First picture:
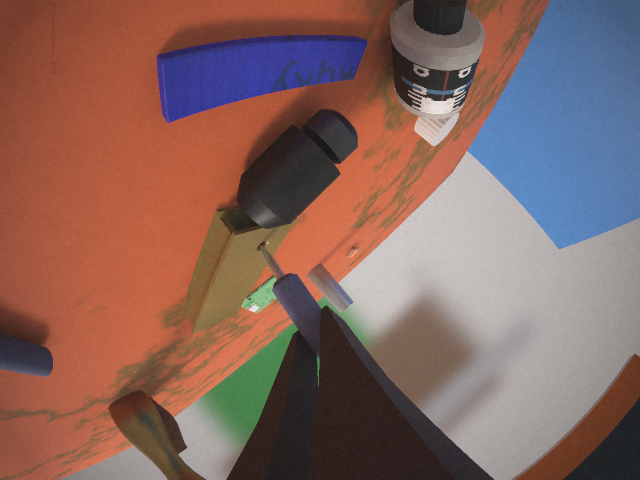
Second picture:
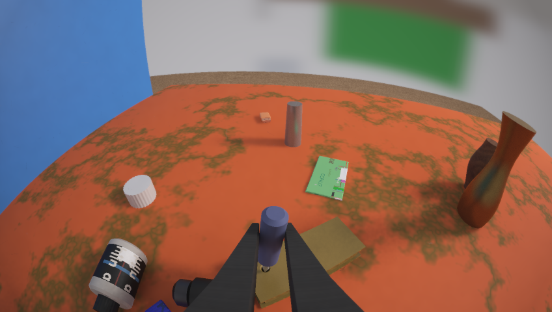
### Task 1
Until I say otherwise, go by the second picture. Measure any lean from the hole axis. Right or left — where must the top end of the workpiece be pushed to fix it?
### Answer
It must be pushed to the left.

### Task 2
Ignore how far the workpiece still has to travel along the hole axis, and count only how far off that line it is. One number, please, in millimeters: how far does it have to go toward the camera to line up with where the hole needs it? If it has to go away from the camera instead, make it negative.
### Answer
-2.6 mm

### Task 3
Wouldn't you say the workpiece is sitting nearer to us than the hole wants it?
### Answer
Yes
